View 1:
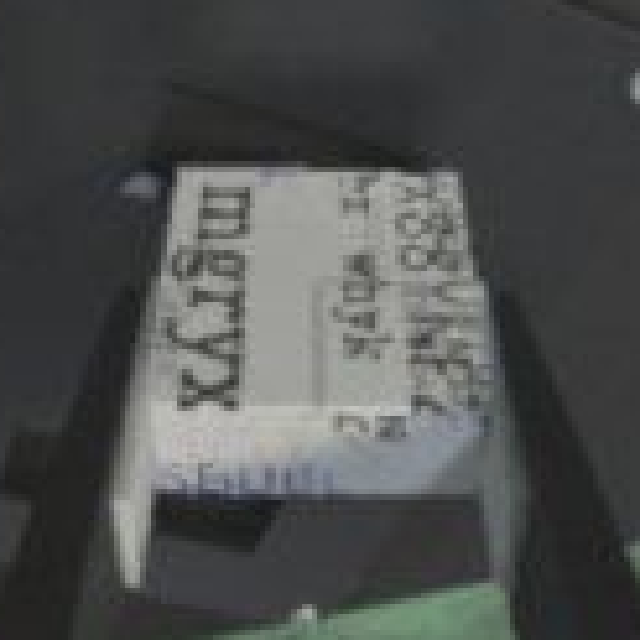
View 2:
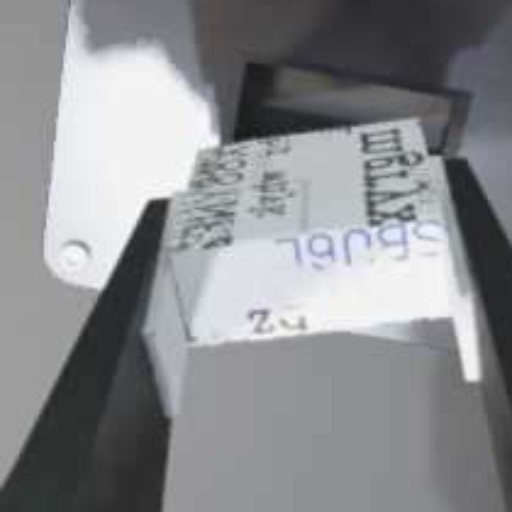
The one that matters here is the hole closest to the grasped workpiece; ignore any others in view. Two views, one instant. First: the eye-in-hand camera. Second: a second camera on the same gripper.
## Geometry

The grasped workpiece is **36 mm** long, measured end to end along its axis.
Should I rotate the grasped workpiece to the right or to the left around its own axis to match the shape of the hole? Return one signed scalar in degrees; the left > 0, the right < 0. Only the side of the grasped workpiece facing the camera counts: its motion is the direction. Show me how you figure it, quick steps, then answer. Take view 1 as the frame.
Across its leading end, its midline runs from (184, 210) to (447, 215)
Matched to the hole, that would run from (190, 176) to (436, 247)
So it's rolled about 19° to the left
=> -19

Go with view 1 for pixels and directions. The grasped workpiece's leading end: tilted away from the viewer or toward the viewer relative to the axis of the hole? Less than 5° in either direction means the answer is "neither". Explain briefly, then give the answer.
If it were straight, the grasped workpiece would be seen about 39° from end-on
It's seen about 39° from end-on
Its back end leans 39 - 39 = 0°
=> neither

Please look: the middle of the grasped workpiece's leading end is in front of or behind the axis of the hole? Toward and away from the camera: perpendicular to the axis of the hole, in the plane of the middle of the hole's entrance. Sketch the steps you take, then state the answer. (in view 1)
View 1: leading end at (316, 213), hole at (276, 176)
View 2: leading end at (313, 174), hole at (342, 126)
Let g be the gap along the axis, d the offset away from view 1's camera, and s the offset to the right in view 1
s ≈ 4.8 mm
In view 1 it looks 4.1 mm out along the axis: 0.6 g + 0.8 d - 0.02 s = 4.1
In view 2 it looks 6.7 mm out along the axis: 0.31 g - 0.95 d + 0.08 s = 6.7
Solving: g = 11.1 mm, d = -3.0 mm
=> in front

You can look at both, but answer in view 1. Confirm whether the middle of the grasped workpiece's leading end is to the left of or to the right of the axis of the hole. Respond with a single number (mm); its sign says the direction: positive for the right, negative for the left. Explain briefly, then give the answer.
Leading end at (316, 213), hole at (276, 176)
Gap along the axis ≈ 11.1 mm
Pushed straight in, it lands at (315, 156)
Its miss has a component of 38.7 px to the right
Scale that way ≈ 8.05 px/mm
Offset = 38.7 / 8.05 = 4.8 mm
=> 4.8

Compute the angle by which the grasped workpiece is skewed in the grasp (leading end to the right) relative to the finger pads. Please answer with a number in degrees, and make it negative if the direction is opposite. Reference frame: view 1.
0
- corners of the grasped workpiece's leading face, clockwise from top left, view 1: (182, 168), (452, 173), (442, 254), (187, 249)
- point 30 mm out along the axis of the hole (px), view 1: (270, 346)
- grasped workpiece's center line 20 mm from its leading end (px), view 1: (317, 333)
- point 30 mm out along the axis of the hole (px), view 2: (346, 198)
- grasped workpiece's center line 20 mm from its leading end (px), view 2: (312, 228)
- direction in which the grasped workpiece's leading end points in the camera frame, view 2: [0.01, -0.38, 0.92]
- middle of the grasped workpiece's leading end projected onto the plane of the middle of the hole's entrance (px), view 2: (314, 149)
